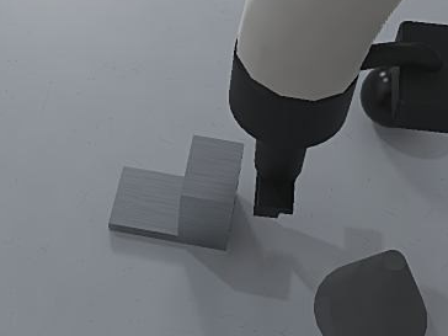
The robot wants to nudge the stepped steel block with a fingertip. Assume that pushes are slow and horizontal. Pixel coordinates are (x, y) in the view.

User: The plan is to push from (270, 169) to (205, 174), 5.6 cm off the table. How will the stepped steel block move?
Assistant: It slides along with almost no turn.
